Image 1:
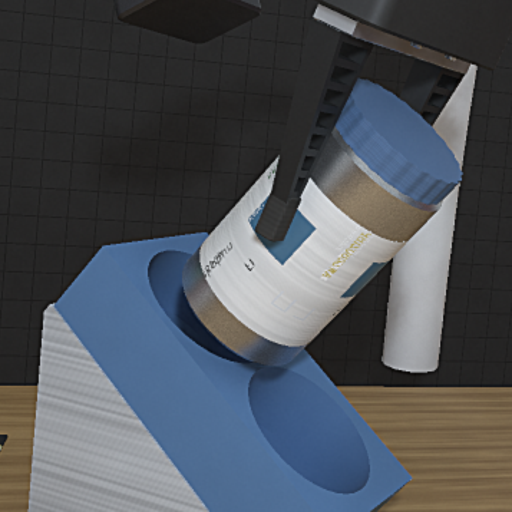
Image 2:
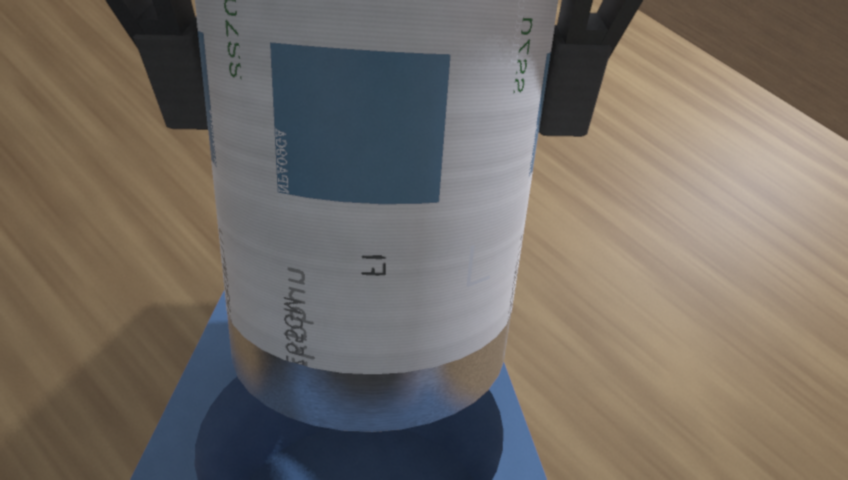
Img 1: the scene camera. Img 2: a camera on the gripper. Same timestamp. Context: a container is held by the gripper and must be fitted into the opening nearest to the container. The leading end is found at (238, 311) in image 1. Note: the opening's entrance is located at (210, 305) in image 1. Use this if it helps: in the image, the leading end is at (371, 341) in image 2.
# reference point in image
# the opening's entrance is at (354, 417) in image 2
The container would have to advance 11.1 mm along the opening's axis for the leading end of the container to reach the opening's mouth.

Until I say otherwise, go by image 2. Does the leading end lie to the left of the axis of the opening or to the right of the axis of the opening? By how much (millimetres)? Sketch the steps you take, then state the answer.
Leading end at (371, 341), opening at (354, 417)
Gap along the axis ≈ 11.1 mm
Pushed straight in, it lands at (372, 379)
Its miss has a component of 18.4 px right
Scale that way ≈ 4.32 px/mm
Offset = 18.4 / 4.32 = 4.3 mm
Final answer: right, 4.3 mm
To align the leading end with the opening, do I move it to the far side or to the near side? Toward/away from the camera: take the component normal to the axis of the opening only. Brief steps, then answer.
Image 2: leading end at (371, 341), opening at (354, 417)
Image 1: leading end at (238, 311), opening at (210, 305)
Let g be the gap along the axis, d the offset away from image 2's camera, and s the offset to the right in image 2
s ≈ 4.2 mm
In image 2 it looks 16.8 mm out along the axis: 0.73 g + 0.69 d - 0.02 s = 16.8
In image 1 it looks 6.1 mm out along the axis: 0.88 g - 0.14 d - 0.46 s = 6.1
Solving: g = 11.1 mm, d = 12.7 mm
Final answer: near side
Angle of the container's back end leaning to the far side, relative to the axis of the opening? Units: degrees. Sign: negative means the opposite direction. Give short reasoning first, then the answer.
Leading end at (371, 341)
50 mm back along its center line: (377, 129)
If it were straight, that would be at (368, 130)
The difference has a component of 0.9 px to the far side
At about 1.18 px/mm, that's 0.9 / 1.18 = 0.8 mm
Its back end leans asin(0.8 / 50) = 1° that way, so its leading end points to the near side
Final answer: +1
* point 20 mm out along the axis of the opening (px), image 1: (237, 274)
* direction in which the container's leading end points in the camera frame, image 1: [-0.63, 0.69, 0.35]
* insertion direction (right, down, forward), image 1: [-0.63, 0.71, 0.31]
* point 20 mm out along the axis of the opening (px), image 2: (352, 343)
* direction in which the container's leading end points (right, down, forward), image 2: [-0.06, 0.91, 0.40]
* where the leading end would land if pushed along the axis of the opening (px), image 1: (223, 328)
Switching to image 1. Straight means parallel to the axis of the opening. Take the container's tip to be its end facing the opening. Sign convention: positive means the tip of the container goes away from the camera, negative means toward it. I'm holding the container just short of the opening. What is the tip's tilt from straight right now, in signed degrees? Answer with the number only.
2
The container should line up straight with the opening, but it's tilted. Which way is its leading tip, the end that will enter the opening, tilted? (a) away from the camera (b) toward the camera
a
